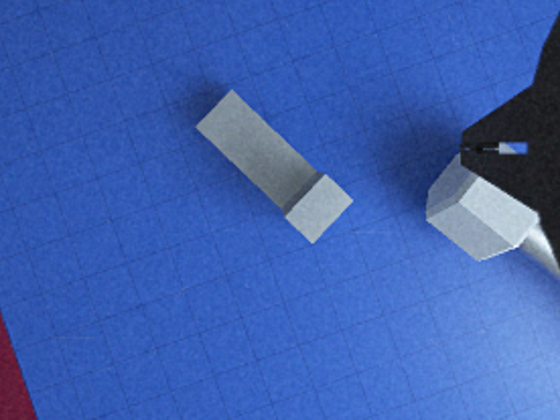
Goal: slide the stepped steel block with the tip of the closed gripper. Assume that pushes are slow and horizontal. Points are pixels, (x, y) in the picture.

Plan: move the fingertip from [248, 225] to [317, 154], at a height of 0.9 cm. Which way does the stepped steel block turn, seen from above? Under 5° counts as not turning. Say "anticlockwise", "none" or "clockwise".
anticlockwise
